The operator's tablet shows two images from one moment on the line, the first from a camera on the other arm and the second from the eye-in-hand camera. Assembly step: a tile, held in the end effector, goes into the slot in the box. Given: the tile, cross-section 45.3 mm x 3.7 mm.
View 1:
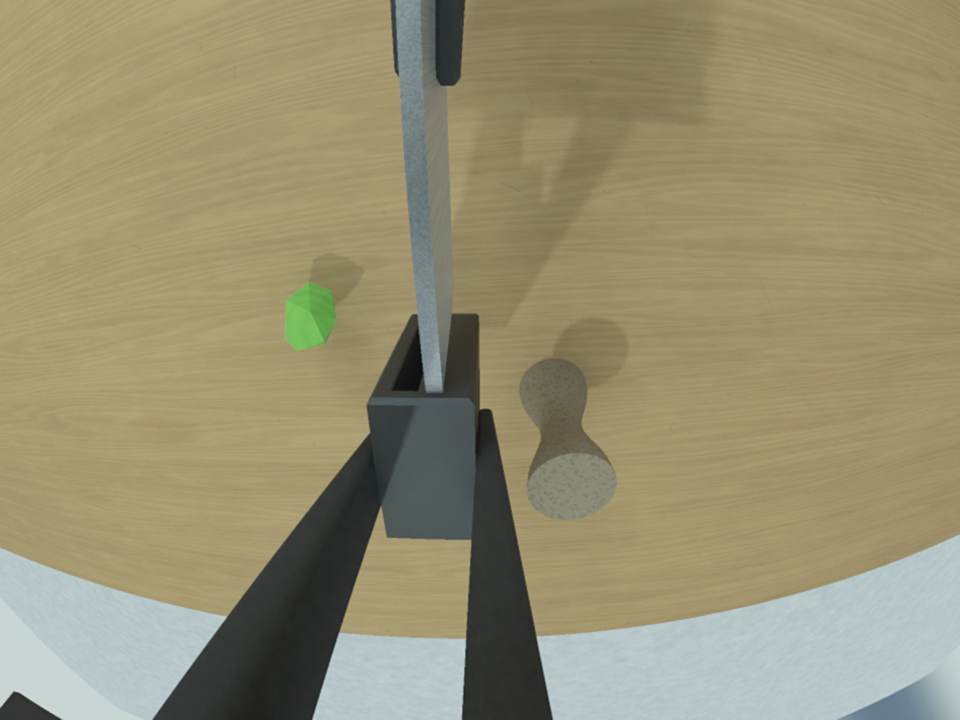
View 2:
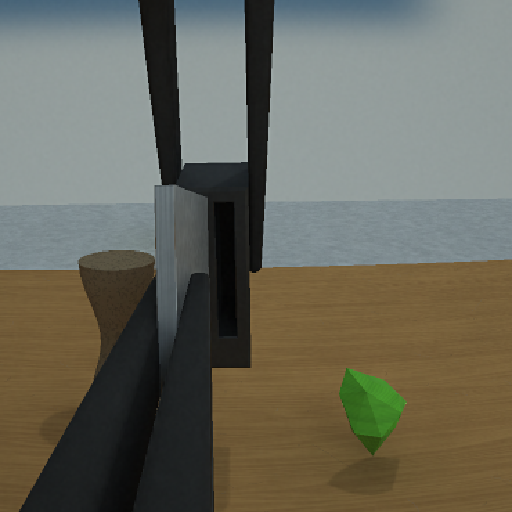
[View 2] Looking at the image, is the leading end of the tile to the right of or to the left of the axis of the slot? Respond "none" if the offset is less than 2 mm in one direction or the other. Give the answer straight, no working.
left

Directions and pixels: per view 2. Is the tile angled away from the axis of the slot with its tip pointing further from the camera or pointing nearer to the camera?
further

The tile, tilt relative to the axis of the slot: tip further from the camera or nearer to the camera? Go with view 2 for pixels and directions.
further

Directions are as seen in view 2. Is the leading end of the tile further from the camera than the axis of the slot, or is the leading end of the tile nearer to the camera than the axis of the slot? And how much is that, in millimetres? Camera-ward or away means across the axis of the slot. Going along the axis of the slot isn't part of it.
nearer, 3 mm

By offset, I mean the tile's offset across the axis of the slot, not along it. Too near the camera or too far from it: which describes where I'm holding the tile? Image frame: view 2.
Too near the camera.

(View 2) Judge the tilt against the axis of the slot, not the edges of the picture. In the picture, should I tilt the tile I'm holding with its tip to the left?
Yes

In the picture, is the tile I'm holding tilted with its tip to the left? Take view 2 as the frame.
No

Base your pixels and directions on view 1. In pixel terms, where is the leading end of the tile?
[442, 334]

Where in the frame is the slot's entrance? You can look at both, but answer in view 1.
[418, 351]

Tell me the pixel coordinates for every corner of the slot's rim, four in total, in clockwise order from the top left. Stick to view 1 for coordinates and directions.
[419, 324], [438, 324], [417, 390], [391, 390]

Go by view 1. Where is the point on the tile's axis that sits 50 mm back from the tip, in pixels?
[430, 139]

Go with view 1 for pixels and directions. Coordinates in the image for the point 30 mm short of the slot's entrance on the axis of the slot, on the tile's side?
[412, 241]

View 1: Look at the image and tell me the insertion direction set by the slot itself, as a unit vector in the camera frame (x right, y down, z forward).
[0.01, 0.92, 0.38]

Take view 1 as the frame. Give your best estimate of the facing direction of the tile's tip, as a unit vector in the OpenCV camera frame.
[0.00, 0.79, 0.62]

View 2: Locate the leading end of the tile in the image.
[202, 268]

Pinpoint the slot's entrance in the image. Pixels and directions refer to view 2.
[225, 272]

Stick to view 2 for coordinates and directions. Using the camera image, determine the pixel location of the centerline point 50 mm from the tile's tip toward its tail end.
[188, 285]

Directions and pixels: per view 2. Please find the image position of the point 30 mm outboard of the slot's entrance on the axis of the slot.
[223, 309]

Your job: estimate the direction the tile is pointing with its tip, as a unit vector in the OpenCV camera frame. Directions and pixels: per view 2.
[0.03, 0.01, 1.00]

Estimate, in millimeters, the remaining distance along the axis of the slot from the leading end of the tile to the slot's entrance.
6 mm

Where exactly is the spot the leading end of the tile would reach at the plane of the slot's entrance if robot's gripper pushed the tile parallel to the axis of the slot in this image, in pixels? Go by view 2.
[204, 261]

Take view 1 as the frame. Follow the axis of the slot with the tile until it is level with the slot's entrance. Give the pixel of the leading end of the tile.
[443, 356]
